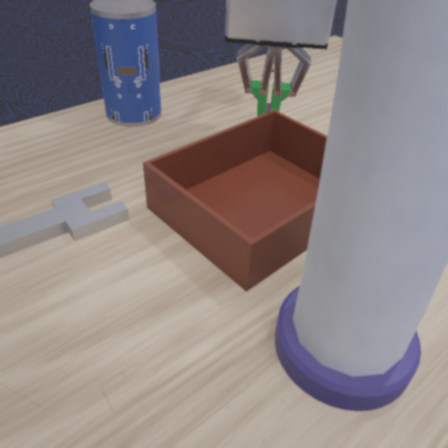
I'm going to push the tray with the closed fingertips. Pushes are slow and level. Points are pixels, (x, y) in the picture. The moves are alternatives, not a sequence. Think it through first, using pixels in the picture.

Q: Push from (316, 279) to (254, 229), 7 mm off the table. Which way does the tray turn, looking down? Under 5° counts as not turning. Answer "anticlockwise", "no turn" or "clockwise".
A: Center of mass: (261, 193)
Looking along the push, its line passes 30 mm left of the center of mass.
Pushing on the left turns it clockwise.
Answer: clockwise

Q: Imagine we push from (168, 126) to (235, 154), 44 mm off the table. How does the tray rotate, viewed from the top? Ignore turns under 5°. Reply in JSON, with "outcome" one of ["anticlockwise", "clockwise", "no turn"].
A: Center of mass: (261, 193)
Looking along the push, its line passes 1 mm left of the center of mass.
That leaves almost no lever to turn it.
Answer: {"outcome": "no turn"}

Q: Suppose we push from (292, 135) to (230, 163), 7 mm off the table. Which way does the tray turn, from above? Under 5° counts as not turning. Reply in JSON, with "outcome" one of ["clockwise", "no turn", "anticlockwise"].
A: Center of mass: (261, 193)
Looking along the push, its line passes 64 mm right of the center of mass.
Pushing on the right turns it counterclockwise.
Answer: {"outcome": "anticlockwise"}

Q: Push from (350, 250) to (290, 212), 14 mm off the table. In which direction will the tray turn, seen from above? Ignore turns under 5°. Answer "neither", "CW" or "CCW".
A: Center of mass: (261, 193)
Looking along the push, its line passes 2 mm right of the center of mass.
That leaves almost no lever to turn it.
Answer: neither
